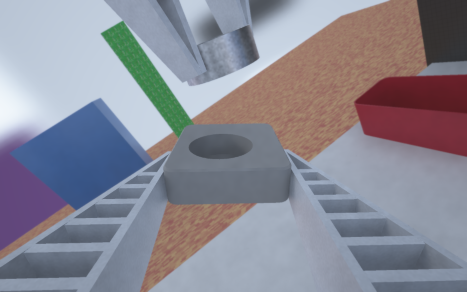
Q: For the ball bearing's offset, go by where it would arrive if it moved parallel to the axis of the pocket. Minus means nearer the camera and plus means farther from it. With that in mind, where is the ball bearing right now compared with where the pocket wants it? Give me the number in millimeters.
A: -6.1 mm
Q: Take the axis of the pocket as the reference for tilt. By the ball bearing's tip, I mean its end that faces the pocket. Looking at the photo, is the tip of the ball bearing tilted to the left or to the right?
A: To the right.
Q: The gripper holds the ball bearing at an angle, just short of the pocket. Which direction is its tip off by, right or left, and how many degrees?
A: Right, 20 degrees
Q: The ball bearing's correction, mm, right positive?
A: -2.2 mm
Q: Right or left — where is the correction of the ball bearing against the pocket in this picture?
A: Left
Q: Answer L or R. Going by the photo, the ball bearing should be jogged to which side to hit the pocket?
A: L
